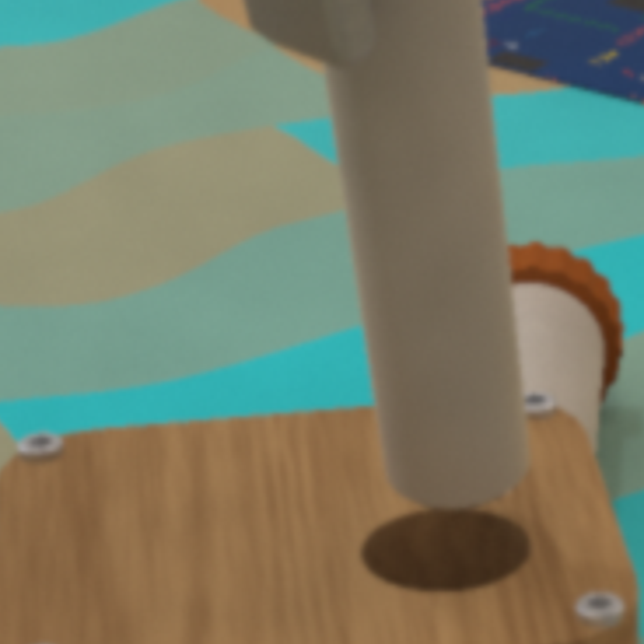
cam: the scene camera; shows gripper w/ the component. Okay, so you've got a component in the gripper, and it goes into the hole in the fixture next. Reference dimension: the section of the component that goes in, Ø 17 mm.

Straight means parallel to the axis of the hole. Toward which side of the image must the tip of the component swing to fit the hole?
Left

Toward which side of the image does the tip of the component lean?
Right

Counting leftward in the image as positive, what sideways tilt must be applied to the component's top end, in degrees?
-3°

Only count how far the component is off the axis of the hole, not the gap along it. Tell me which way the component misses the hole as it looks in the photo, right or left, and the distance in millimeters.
Right, 2 millimeters

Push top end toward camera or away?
away

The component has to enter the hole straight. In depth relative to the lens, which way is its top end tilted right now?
Toward the lens

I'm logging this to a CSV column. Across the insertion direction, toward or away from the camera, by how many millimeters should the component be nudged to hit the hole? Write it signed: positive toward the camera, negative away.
3
